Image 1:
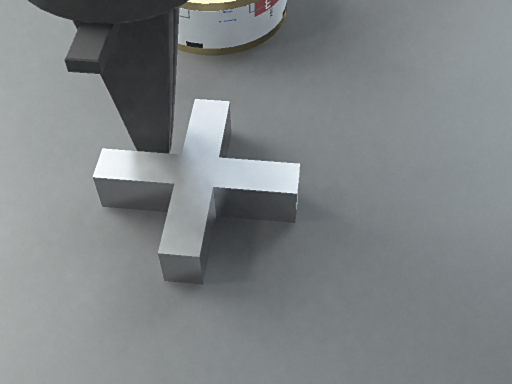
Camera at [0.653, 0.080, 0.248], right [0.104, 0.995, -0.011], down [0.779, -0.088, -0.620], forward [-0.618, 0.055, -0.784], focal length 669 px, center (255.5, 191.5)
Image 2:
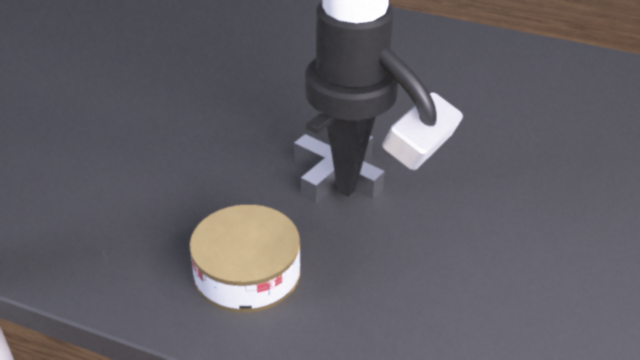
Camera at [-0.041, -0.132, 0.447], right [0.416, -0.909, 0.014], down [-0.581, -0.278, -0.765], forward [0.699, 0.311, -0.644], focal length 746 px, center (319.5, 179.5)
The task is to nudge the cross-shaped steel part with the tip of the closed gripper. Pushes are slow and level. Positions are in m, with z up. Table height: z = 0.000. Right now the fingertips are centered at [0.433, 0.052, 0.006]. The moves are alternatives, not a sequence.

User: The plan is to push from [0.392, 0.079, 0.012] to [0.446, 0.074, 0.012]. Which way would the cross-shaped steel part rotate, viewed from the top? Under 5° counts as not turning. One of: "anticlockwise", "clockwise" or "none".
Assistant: none

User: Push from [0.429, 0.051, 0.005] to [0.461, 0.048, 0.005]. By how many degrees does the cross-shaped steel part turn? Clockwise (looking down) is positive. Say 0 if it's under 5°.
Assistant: -22

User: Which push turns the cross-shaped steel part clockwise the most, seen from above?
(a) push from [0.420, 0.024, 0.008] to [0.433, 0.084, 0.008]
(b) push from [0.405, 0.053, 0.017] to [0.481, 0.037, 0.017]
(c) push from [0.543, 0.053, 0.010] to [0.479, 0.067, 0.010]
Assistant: (a)

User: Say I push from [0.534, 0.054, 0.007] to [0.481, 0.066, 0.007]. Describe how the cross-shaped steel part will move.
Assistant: It slides along with almost no turn.

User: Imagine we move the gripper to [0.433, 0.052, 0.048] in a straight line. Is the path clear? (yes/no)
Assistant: yes

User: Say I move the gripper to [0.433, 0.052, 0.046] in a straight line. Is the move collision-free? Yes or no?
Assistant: Yes

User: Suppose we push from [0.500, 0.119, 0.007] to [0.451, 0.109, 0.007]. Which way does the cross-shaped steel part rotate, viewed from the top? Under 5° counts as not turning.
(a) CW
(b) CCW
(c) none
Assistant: b

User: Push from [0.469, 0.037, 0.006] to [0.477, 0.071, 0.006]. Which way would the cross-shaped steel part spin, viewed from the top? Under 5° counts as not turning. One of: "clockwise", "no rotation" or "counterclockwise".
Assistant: counterclockwise

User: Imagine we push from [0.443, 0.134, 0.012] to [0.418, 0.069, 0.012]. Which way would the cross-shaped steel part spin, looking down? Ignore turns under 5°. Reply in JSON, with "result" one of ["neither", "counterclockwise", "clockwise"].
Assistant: {"result": "counterclockwise"}
